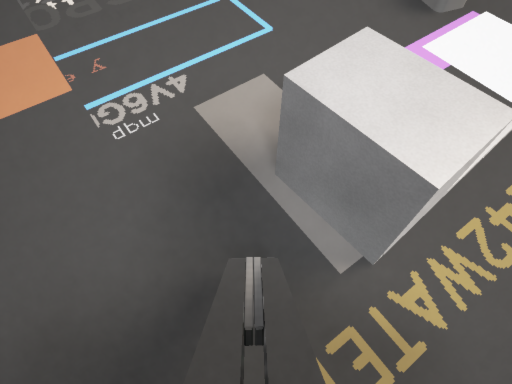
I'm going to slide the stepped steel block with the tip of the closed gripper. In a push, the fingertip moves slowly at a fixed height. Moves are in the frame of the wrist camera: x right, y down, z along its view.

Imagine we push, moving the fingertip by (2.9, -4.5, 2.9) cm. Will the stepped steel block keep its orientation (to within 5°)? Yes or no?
No
